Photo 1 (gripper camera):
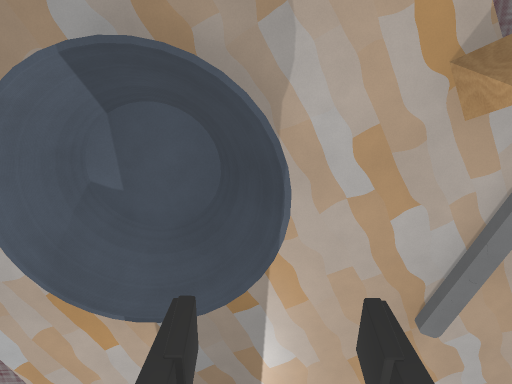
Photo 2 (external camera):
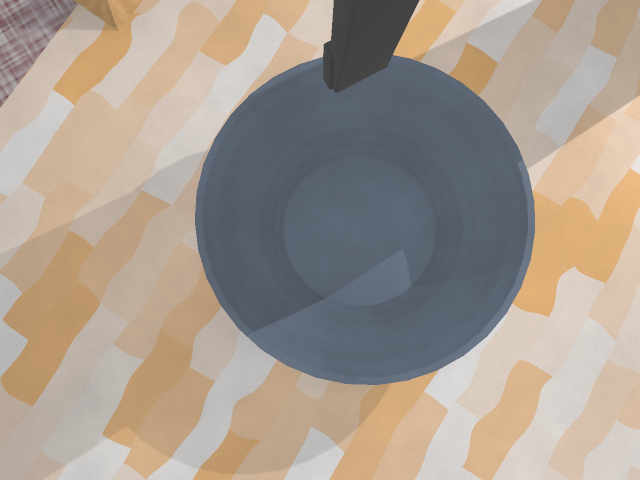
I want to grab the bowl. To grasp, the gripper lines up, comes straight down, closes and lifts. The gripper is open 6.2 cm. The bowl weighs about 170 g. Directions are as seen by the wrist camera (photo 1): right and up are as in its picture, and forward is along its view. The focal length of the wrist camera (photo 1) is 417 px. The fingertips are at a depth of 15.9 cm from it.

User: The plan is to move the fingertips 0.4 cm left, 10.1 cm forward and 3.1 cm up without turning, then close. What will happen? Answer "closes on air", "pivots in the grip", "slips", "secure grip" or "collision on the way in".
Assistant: pivots in the grip
